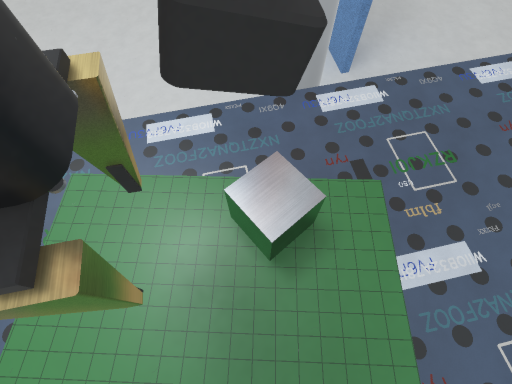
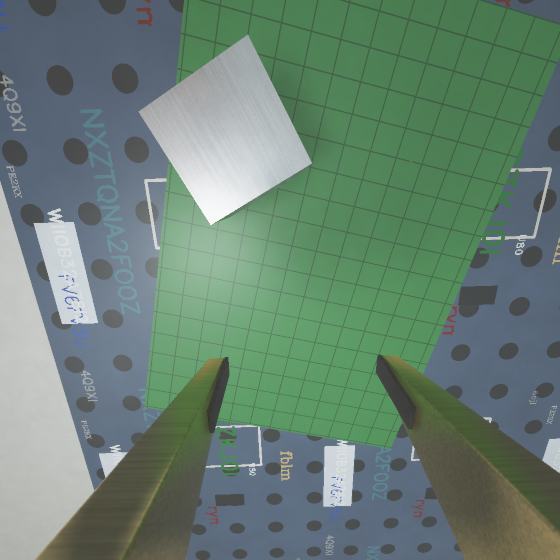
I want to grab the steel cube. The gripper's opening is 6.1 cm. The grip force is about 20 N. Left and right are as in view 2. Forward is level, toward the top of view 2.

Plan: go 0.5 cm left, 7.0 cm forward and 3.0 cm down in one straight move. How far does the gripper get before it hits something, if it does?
All the way
